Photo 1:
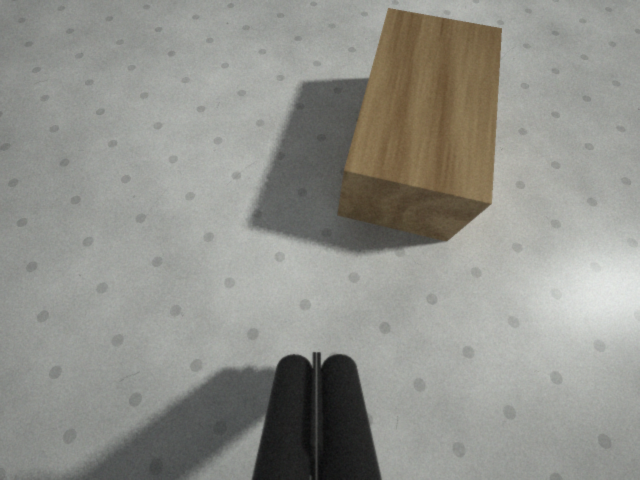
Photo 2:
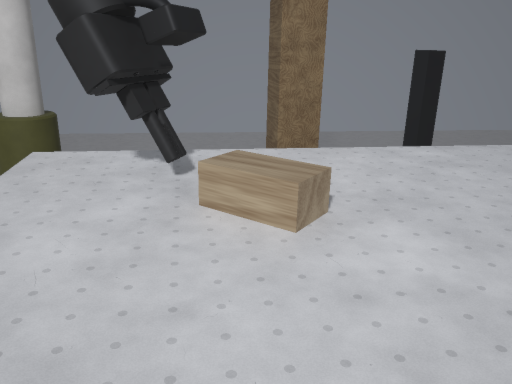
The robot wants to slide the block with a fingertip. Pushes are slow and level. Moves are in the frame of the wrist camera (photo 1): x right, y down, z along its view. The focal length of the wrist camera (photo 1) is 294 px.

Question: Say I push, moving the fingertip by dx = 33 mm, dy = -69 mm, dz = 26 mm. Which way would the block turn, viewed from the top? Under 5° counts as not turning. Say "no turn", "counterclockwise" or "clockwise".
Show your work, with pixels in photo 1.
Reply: The push goes from (316, 370) to (394, 182).
In photo 1, it goes mostly up.
The center of mass is at (417, 124).
The push's line passes through the center of mass.
Pushing up, through the center of mass, slides it with almost no turn.
Answer: no turn

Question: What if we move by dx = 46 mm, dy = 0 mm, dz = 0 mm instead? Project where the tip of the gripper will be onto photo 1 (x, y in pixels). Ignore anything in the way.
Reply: (452, 370)

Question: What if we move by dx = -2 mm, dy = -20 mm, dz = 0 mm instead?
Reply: (311, 311)

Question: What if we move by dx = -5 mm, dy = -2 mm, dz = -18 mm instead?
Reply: (298, 393)
